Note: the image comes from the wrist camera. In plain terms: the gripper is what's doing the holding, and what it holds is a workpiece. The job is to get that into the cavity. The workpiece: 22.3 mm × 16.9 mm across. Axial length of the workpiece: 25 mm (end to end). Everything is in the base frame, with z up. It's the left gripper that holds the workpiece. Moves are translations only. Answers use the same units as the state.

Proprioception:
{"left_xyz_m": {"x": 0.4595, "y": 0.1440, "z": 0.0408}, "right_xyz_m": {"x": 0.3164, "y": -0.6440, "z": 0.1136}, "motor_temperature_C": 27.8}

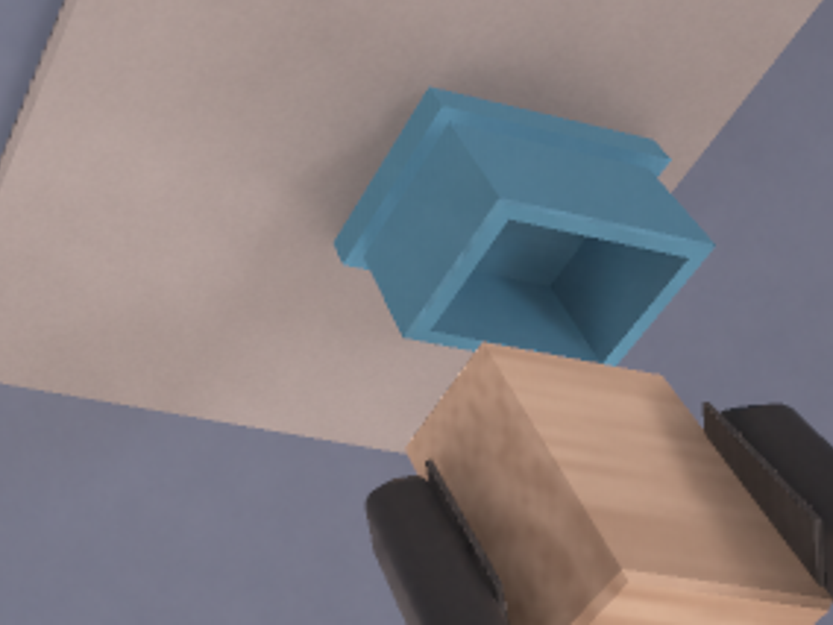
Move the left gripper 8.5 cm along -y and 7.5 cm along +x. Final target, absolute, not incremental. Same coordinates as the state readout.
{"x": 0.5345, "y": 0.0590, "z": 0.0408}

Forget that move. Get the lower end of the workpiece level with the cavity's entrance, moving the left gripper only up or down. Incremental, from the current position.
{"x": 0.0000, "y": 0.0000, "z": -0.0124}
